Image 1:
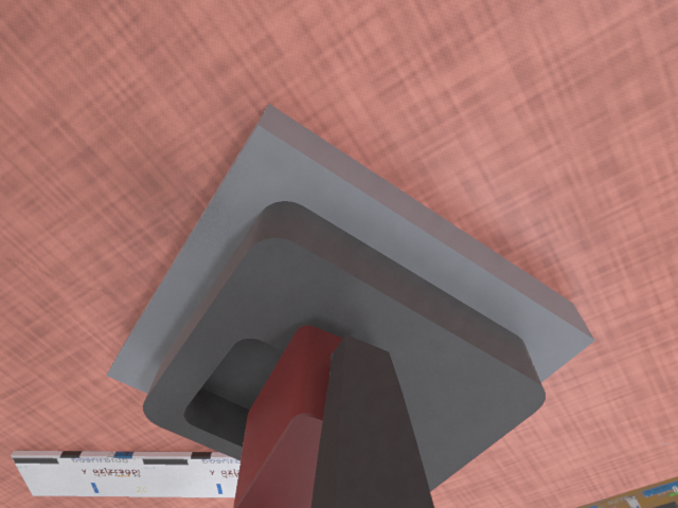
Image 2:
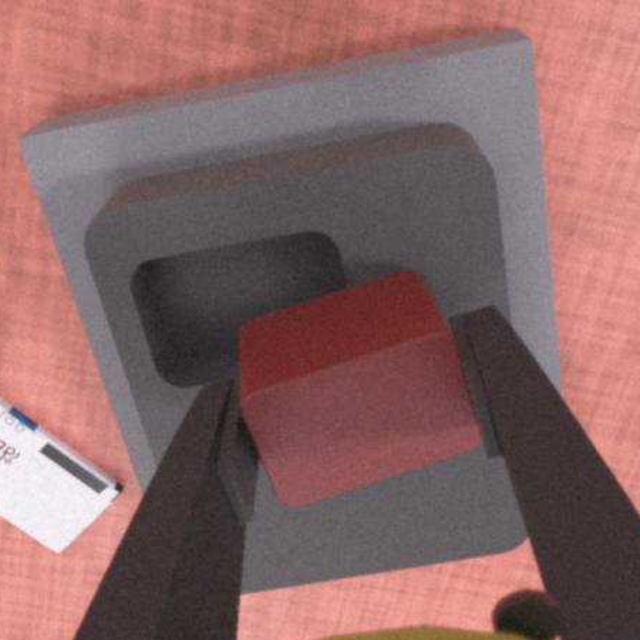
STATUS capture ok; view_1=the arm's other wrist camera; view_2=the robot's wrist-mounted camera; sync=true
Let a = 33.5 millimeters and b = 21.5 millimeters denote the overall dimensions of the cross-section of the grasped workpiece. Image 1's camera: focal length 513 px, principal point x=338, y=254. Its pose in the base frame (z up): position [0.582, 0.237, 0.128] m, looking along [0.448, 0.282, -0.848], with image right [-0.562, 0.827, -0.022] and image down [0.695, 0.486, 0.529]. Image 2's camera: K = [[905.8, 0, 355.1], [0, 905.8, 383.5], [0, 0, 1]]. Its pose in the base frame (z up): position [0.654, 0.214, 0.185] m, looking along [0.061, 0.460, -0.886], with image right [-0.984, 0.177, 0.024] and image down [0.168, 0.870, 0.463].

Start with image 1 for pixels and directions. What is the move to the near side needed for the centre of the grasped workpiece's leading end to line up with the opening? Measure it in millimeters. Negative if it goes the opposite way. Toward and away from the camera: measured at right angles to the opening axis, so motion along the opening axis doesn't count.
-11.4

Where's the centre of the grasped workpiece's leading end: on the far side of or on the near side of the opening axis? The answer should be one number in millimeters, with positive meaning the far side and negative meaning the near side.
-11.4

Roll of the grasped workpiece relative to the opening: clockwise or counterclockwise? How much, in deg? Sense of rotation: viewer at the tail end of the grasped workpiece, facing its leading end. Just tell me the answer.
6° counterclockwise

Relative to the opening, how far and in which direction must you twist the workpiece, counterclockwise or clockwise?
Twist it 6° clockwise.

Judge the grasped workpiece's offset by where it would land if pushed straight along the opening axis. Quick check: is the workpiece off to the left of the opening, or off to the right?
It's off to the right.

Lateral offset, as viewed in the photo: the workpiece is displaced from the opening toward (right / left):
Right

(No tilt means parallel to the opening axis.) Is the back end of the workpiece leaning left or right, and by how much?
Right, 3°

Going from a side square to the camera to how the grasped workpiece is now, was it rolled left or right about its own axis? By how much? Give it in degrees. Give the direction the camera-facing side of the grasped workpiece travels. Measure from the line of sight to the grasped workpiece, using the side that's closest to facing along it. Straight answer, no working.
26° right

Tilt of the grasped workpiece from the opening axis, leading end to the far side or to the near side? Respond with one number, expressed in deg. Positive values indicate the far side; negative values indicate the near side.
5
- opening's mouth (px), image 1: x=252, y=398
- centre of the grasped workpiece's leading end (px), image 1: x=311, y=387
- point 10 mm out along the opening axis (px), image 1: x=245, y=430
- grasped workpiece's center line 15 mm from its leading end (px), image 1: x=311, y=434
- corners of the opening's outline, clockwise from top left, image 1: x=243, y=331, x=333, y=377, x=259, y=454, x=177, y=419
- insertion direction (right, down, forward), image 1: [0.02, -0.53, 0.85]
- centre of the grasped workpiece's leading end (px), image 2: x=343, y=347
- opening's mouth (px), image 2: x=245, y=312
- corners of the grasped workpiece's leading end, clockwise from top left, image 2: x=233, y=324, x=417, y=263, x=447, y=369, x=274, y=425
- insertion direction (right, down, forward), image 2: [-0.02, -0.46, 0.89]
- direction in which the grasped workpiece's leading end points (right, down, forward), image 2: [-0.12, -0.45, 0.88]
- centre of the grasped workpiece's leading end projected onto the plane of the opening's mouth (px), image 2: x=343, y=337
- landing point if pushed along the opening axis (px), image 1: x=312, y=375

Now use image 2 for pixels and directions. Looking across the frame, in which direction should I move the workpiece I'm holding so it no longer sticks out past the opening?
To the left.
